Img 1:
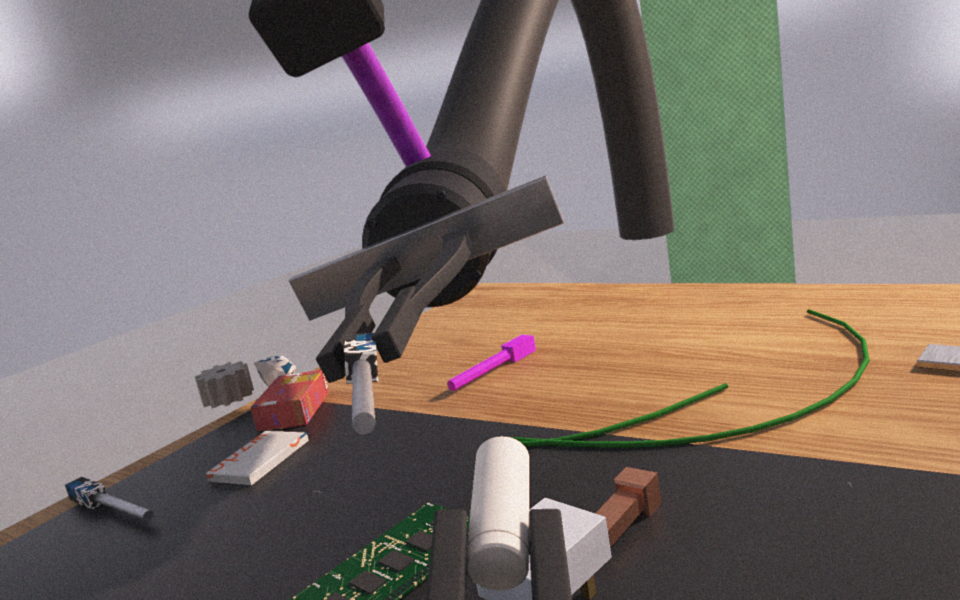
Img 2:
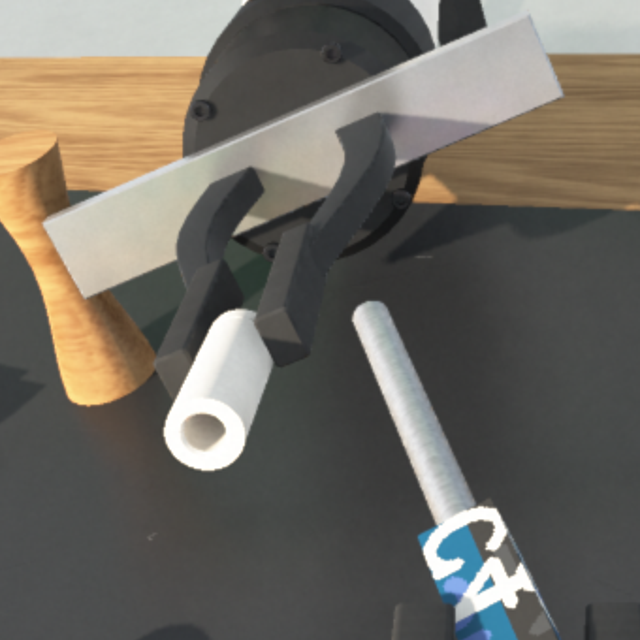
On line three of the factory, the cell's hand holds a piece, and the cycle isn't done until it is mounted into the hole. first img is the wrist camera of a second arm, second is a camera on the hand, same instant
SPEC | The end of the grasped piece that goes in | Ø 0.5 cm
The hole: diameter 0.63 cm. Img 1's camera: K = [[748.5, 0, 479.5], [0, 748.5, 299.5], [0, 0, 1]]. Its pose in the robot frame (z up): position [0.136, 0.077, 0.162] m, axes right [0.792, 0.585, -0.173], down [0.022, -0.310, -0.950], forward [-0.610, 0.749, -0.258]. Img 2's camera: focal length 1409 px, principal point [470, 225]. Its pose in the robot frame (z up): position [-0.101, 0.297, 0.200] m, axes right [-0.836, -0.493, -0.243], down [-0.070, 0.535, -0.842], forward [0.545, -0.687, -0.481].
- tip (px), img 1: [363, 423]
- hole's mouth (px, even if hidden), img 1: [502, 458]
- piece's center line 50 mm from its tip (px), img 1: [361, 365]
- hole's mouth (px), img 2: [204, 434]
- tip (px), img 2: [370, 316]
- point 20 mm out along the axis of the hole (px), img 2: [173, 508]
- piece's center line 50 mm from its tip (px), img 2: [474, 556]
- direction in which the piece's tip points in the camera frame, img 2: [-0.29, -0.47, 0.83]
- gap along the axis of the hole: 1.0 mm
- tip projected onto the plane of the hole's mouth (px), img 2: [371, 313]
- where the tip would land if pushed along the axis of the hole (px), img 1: [362, 426]

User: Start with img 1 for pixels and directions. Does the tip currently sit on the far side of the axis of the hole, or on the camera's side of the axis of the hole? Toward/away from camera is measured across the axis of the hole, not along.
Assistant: camera's side

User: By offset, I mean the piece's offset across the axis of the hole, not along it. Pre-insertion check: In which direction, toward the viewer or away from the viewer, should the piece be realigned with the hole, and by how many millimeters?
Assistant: Away from the viewer, 1.7 mm

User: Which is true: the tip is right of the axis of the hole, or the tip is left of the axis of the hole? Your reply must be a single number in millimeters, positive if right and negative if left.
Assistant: -31.3

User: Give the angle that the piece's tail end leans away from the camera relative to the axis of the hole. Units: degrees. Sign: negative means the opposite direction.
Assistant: +18

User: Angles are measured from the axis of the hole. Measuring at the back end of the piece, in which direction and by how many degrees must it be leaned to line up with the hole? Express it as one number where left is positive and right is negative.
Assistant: -10°

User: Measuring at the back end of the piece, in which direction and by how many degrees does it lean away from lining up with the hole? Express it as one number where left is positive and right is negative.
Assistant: +10°

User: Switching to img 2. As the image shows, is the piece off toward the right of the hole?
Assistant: Yes

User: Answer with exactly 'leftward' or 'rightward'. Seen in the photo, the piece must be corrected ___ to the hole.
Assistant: leftward
